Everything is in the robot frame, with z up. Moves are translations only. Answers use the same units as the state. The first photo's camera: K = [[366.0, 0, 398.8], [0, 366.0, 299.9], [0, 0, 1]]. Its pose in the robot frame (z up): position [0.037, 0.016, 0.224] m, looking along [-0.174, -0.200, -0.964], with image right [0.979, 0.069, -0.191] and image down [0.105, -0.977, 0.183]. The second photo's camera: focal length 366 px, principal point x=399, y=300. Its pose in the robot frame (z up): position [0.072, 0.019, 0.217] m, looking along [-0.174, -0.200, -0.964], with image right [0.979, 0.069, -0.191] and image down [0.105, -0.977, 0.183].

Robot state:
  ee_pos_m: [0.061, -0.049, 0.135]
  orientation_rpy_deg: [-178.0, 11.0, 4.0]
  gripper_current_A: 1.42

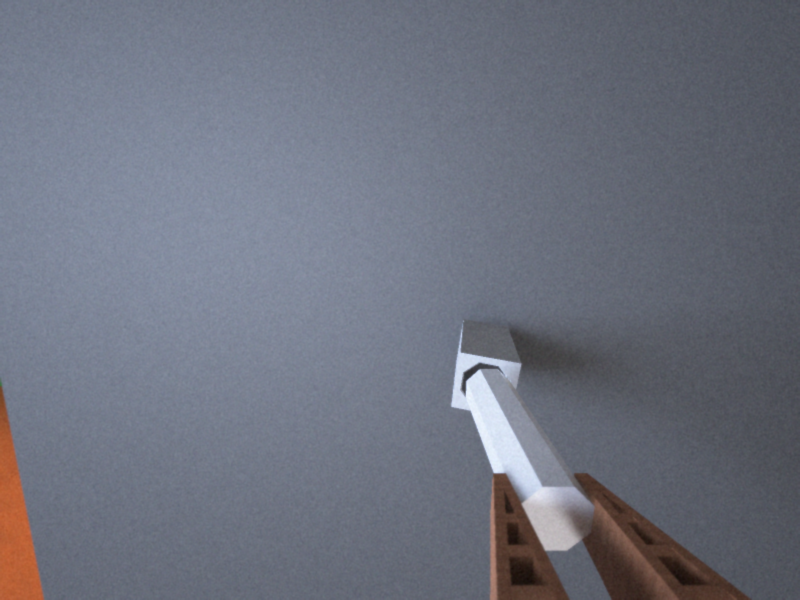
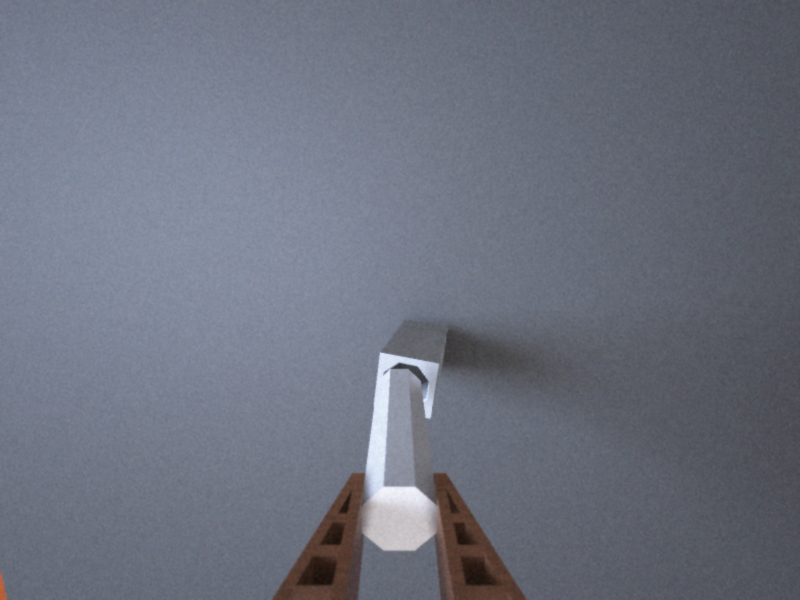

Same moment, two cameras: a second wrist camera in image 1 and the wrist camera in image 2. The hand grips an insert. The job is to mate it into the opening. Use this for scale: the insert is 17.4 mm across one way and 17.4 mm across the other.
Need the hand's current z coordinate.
0.135

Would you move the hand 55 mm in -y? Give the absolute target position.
[0.061, -0.104, 0.135]
